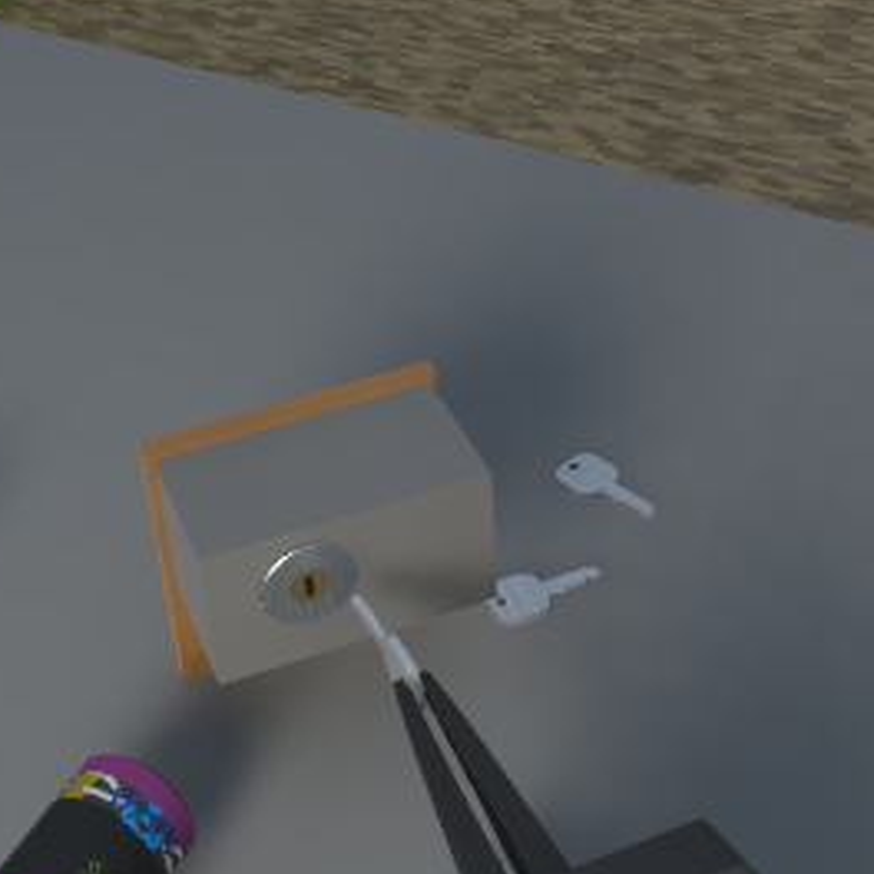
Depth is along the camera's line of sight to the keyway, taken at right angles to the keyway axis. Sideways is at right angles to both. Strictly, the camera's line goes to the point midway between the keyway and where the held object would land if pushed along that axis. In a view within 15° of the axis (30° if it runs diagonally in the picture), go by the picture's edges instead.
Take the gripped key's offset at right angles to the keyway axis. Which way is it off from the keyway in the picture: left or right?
Right
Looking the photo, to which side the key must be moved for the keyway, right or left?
Left
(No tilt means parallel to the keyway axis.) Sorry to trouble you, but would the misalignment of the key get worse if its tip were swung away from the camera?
No
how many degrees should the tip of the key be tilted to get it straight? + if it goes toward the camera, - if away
-5°
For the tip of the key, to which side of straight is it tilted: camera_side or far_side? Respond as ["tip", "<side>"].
["tip", "camera_side"]
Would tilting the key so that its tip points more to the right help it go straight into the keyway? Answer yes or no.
yes
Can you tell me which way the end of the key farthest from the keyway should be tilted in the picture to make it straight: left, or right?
Left
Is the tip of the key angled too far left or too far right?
Too far left
